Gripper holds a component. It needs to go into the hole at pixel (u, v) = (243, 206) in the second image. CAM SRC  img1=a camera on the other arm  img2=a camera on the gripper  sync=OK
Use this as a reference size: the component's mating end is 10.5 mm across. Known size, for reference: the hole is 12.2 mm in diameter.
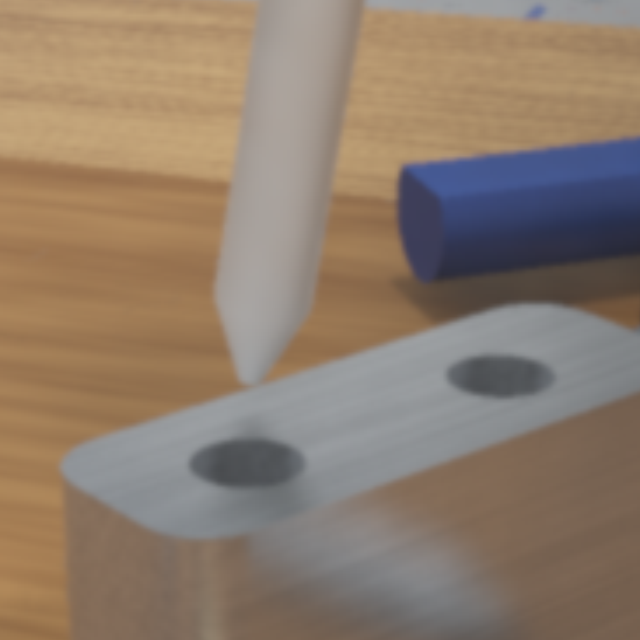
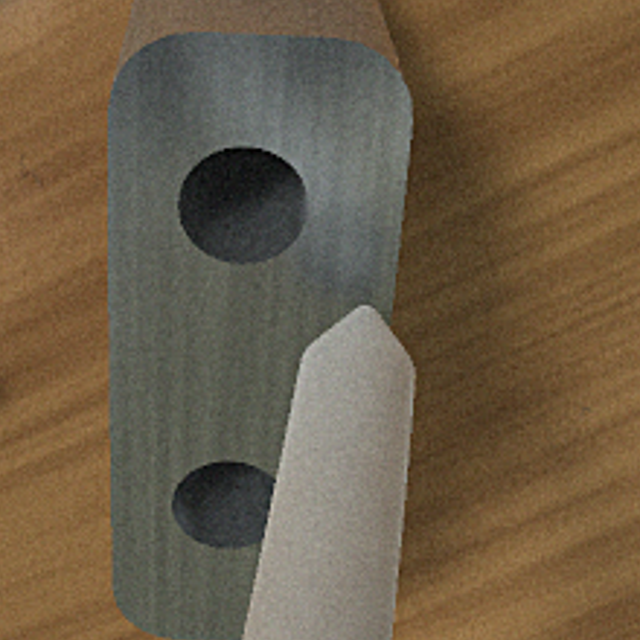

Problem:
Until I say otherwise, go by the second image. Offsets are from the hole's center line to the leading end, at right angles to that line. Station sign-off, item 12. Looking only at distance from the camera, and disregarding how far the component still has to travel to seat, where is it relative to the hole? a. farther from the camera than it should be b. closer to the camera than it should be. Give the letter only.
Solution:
a

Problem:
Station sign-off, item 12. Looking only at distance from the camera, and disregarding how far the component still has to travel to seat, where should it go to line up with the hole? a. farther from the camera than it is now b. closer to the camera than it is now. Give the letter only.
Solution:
b

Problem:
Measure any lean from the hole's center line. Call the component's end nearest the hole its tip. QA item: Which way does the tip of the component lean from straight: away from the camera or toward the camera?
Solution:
The tip leans 2.7° toward the camera.

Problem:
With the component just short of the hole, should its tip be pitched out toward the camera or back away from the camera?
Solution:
Back away from the camera

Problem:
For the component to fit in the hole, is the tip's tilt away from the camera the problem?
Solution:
No

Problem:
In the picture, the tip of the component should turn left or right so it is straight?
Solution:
left

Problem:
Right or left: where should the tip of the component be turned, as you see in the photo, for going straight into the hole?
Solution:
left

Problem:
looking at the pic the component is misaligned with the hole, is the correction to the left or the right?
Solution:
to the left

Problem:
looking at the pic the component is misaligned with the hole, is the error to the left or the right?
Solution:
to the right

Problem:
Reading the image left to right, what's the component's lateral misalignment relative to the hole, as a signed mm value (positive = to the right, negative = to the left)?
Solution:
+10 mm
